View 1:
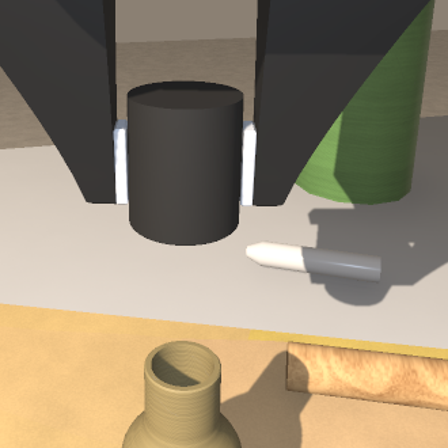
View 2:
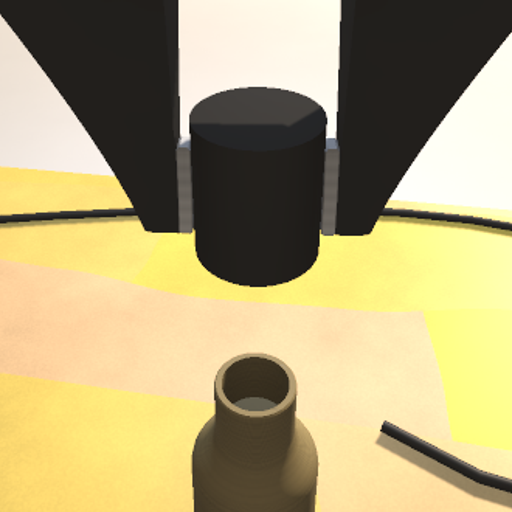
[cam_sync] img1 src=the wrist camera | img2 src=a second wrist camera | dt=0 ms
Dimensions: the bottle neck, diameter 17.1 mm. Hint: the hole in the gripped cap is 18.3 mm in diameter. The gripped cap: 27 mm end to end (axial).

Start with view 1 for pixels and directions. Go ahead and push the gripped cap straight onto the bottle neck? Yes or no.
Yes. It's lined up and straight, so push it straight on.
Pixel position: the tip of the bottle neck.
[182, 364]
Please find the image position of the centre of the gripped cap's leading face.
[183, 220]
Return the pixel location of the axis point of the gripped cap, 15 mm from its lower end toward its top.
[184, 150]
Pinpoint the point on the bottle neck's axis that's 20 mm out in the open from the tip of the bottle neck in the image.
[183, 284]
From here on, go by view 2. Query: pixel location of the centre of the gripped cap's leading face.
[256, 246]
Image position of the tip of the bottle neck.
[255, 383]
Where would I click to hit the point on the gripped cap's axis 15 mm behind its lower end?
[257, 176]
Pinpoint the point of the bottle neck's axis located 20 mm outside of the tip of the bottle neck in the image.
[256, 310]
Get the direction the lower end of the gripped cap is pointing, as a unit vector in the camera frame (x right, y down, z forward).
[0.01, 0.87, 0.49]
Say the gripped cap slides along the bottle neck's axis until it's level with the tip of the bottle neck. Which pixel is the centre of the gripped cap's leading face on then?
[255, 381]
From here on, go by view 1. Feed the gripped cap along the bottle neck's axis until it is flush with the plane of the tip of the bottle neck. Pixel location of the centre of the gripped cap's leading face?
[182, 365]
